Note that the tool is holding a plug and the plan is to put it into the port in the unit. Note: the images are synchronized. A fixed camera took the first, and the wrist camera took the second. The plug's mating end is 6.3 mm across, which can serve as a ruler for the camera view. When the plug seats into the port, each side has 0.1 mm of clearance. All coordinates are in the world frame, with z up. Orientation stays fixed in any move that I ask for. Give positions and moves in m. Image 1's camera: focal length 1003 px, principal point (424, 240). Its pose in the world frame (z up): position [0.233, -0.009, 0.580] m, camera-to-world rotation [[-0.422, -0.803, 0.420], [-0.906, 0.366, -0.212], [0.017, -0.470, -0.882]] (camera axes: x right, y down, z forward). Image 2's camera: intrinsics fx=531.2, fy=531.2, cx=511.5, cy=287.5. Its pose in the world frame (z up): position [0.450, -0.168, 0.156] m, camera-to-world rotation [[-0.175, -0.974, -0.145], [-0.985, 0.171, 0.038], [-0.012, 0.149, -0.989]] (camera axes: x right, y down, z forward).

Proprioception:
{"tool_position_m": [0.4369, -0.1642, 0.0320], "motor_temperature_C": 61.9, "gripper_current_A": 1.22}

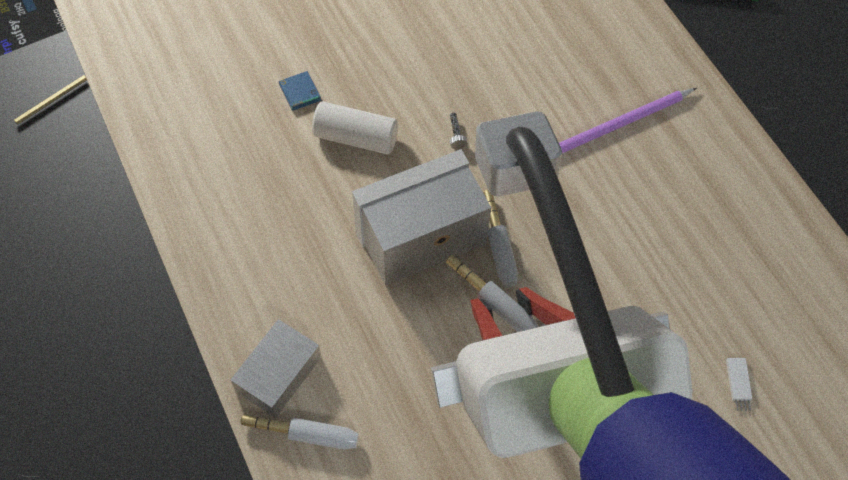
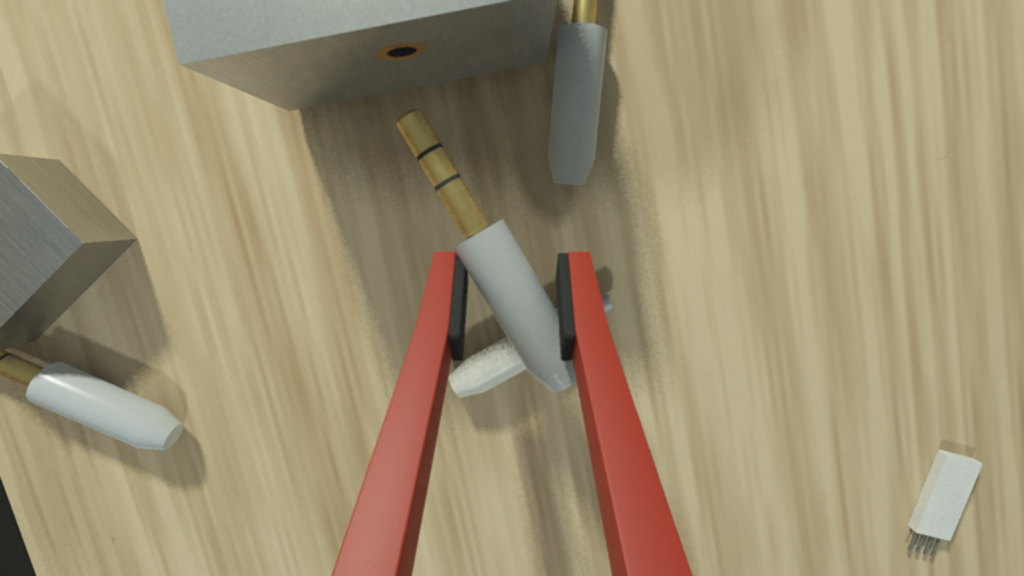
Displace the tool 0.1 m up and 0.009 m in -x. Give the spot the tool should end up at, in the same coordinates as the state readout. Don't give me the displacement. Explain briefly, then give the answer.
Now at [0.4369, -0.1642, 0.0320]
Move by [-0.0090, 0.0000, 0.1000]
x: 0.4369 - 0.0090 = 0.4279
y: -0.1642 + 0.0000 = -0.1642
z: 0.0320 + 0.1000 = 0.1320
Answer: [0.4279, -0.1642, 0.1320]

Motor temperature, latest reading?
61.9 C
